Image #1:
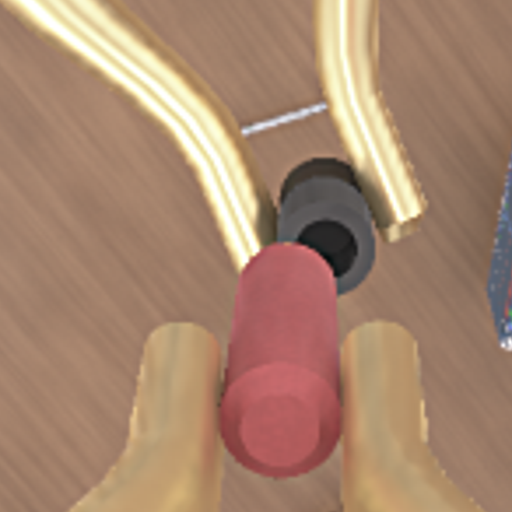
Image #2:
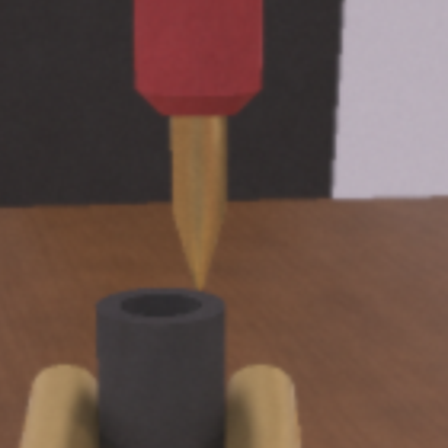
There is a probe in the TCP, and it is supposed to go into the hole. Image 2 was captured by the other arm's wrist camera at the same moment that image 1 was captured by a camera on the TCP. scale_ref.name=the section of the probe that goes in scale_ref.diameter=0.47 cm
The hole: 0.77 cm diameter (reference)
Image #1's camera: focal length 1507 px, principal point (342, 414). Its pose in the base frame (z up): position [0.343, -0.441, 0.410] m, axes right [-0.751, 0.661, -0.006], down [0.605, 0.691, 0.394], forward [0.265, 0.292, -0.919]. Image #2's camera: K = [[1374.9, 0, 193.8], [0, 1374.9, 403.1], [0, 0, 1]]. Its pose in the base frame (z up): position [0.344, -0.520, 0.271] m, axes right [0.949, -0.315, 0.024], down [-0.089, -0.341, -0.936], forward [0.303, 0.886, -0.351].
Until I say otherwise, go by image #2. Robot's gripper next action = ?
Move the probe 4 mm to the left and 3 mm further from the camera. Then guide it straight in.

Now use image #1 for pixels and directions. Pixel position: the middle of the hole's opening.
(325, 250)

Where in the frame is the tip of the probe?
(288, 245)

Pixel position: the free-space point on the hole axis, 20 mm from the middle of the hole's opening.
(328, 302)

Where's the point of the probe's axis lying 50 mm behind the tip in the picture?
(281, 402)

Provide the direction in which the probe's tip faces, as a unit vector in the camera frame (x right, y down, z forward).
[-0.02, -0.38, 0.92]

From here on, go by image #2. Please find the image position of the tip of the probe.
(199, 287)

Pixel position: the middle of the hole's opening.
(160, 305)

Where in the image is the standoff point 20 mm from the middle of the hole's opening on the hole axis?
(157, 85)

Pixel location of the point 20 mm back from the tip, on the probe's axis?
(198, 60)

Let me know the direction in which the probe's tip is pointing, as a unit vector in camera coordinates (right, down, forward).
[0.01, 0.94, 0.35]

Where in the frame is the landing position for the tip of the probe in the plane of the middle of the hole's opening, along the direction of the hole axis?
(199, 314)

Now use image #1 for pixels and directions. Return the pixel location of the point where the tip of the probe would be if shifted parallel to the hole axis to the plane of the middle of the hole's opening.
(288, 239)

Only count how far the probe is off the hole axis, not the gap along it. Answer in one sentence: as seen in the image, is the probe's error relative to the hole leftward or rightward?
Its error is leftward.

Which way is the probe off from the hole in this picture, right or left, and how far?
Left, 5 mm

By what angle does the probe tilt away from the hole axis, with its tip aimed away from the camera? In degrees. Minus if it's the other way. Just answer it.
0
